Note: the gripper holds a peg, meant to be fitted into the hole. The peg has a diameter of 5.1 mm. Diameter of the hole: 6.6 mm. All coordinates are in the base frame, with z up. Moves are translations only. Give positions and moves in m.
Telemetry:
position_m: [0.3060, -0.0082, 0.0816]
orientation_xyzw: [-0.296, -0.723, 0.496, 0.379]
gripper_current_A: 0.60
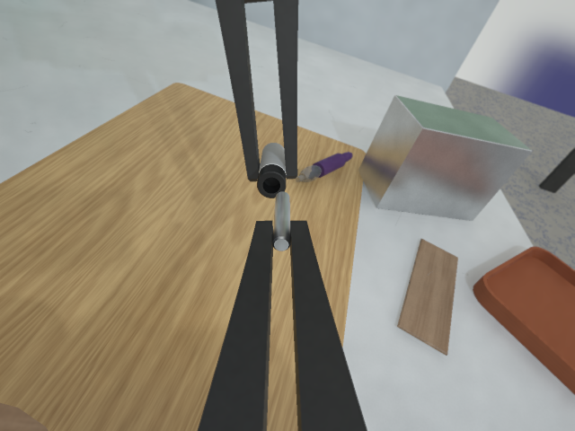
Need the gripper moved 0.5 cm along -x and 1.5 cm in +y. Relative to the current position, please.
[-0.0050, 0.0150, 0.0000]
